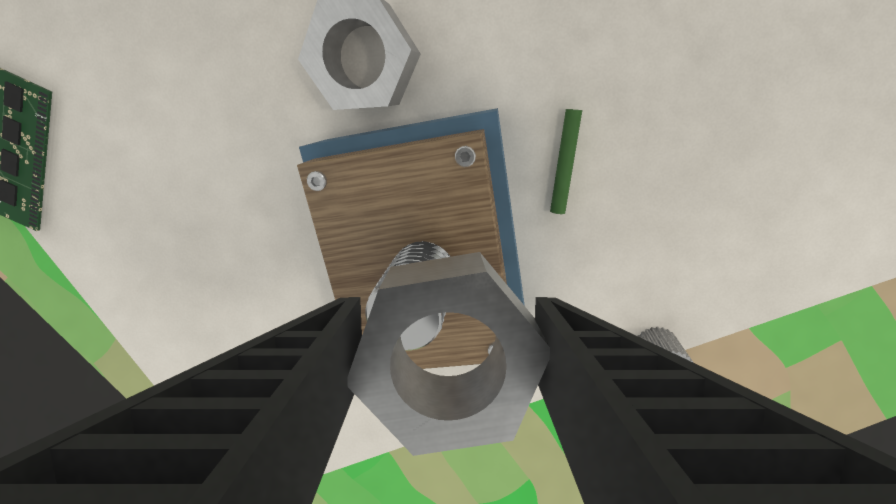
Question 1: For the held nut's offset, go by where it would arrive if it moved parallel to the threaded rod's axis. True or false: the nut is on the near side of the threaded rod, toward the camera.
True

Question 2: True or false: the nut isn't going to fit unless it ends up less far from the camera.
False

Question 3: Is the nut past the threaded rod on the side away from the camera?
No

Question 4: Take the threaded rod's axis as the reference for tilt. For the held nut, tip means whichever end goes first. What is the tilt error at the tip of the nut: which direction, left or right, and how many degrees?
Left, 4°

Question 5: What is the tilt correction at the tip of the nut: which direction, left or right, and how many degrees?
Right, 4°

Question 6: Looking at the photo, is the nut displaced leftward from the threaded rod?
No

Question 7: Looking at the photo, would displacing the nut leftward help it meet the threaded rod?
Yes

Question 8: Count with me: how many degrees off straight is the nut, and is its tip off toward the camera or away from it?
10 degrees, away from the camera.
